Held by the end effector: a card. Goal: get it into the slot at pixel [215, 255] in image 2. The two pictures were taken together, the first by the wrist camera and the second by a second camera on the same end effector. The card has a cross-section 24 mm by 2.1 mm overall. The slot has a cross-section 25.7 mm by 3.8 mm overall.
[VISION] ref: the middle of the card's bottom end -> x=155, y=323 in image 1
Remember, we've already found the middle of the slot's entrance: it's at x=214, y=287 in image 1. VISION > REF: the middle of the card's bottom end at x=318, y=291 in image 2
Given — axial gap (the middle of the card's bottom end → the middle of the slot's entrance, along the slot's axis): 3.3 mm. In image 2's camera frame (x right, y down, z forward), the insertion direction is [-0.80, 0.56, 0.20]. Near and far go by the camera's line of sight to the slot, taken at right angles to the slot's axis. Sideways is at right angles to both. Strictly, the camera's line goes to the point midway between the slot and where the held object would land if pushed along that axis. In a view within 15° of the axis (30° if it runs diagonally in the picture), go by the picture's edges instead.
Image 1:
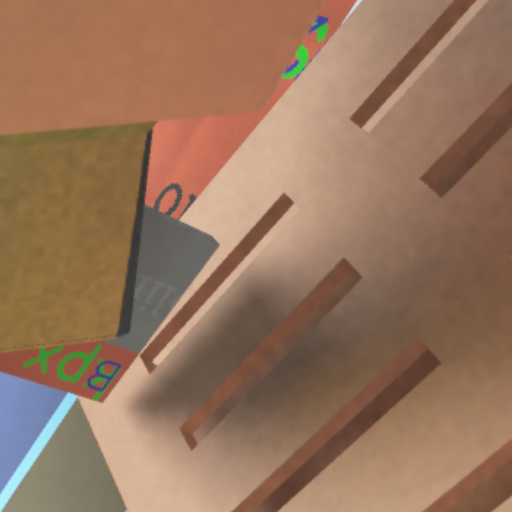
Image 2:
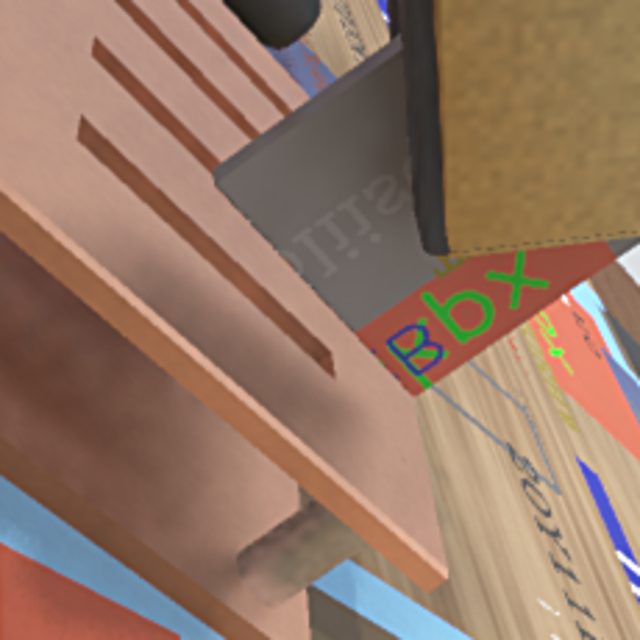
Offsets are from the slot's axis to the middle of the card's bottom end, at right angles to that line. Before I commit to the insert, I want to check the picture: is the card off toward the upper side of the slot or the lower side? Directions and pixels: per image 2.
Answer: It's off toward the lower side in the picture.
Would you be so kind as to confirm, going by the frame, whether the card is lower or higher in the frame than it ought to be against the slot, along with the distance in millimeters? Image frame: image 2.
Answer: Lower, 6.4 mm
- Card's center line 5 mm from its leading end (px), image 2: x=374, y=252
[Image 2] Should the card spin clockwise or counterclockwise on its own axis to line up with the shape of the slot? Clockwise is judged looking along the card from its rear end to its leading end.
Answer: Clockwise
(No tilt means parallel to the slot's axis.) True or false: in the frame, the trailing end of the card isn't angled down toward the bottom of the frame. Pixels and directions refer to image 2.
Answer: False
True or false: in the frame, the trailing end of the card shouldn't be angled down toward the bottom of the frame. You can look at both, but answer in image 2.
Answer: True
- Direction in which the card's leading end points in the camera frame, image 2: [-0.82, 0.56, 0.12]
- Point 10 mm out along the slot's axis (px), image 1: x=153, y=254
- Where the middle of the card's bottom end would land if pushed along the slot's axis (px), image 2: x=283, y=317
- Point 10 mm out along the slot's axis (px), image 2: x=326, y=170
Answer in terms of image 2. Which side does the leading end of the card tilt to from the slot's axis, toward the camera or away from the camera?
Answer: Toward
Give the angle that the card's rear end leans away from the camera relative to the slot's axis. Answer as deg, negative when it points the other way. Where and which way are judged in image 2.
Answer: 4.5
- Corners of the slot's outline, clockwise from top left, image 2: x=80, y=114, x=332, y=352, x=335, y=381, x=76, y=139
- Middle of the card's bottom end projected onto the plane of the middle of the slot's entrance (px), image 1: x=175, y=332
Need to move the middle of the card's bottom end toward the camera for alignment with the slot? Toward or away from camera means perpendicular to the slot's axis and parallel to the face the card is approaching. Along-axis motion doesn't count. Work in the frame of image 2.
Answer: Yes
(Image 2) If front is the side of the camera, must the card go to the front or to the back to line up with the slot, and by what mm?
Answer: To the front, 3.3 mm.
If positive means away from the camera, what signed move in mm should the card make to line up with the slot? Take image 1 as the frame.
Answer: -2.1 mm
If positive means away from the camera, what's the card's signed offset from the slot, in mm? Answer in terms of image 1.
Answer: +2.1 mm
